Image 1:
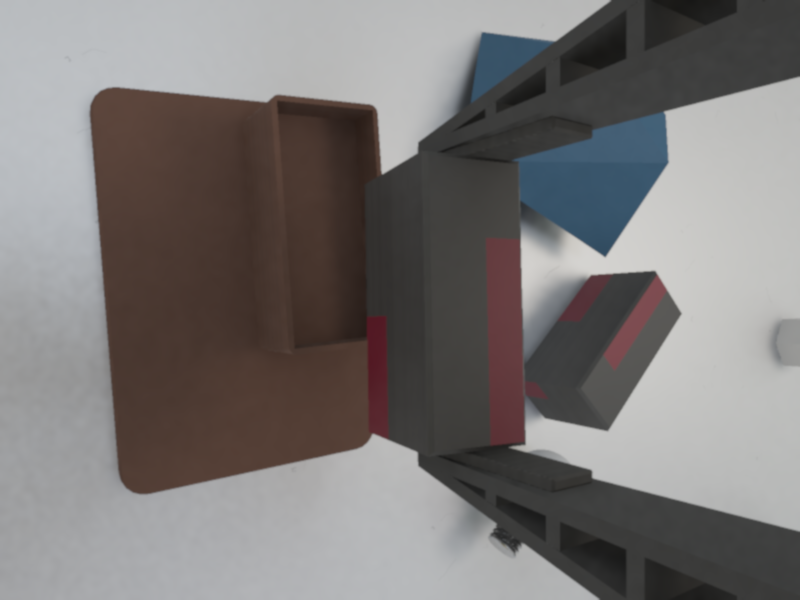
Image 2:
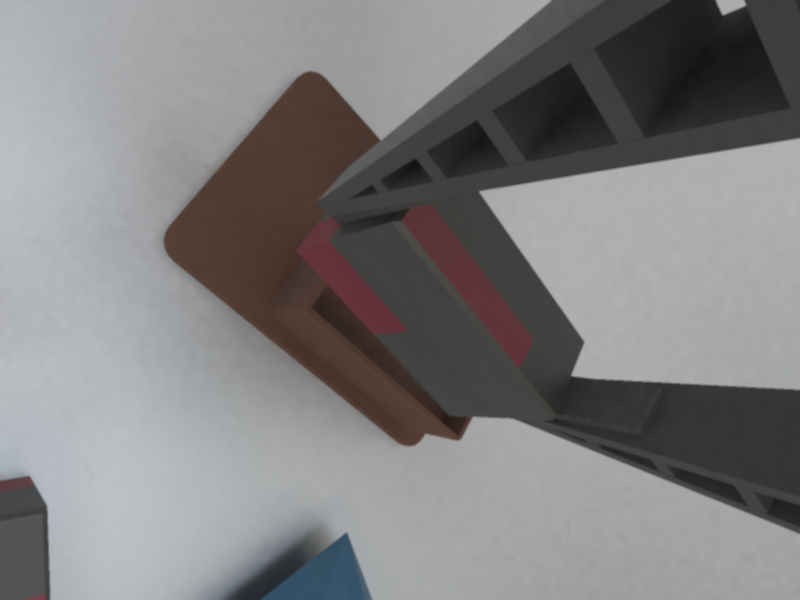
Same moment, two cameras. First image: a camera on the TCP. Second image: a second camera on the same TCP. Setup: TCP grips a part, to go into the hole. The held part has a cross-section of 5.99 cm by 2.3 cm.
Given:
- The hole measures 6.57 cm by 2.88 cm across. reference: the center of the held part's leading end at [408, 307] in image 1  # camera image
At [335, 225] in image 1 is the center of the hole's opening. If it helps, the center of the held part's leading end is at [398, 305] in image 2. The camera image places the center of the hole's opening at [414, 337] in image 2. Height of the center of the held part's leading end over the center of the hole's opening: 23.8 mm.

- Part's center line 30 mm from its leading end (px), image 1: [469, 302]
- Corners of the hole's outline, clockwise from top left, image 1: [276, 100], [372, 110], [388, 338], [294, 348]
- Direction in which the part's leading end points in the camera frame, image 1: [-0.41, 0.04, 0.91]
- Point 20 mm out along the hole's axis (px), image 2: [458, 338]
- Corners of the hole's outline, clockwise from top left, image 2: [365, 228], [497, 361], [458, 436], [311, 307]
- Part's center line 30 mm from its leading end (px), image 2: [492, 291]
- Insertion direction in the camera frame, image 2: [-0.59, 0.03, 0.80]
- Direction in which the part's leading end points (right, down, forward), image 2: [-0.67, 0.10, 0.74]
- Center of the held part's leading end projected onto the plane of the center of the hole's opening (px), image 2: [348, 308]
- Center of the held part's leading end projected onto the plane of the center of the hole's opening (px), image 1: [364, 308]

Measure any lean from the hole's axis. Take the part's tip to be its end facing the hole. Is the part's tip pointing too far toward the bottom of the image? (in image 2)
Yes

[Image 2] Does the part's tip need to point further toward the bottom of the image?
No

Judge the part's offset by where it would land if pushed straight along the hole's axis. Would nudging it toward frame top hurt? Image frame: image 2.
Yes

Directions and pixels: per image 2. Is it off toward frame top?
Yes

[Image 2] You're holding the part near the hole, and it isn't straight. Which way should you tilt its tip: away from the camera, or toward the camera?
away

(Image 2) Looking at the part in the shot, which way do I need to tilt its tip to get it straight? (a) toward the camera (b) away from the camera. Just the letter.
b

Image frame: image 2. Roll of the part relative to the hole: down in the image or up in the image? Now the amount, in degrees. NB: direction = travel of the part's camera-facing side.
Up, 4.1°

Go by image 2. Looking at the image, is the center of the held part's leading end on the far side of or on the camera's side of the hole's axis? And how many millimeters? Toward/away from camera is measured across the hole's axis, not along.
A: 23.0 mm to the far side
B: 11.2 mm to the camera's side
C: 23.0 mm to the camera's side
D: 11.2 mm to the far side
C

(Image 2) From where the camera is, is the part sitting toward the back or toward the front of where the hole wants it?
front

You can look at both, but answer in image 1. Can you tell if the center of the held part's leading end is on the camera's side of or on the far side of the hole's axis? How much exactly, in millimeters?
Far side, 5.2 mm

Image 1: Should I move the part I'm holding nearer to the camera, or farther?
I should move it nearer.
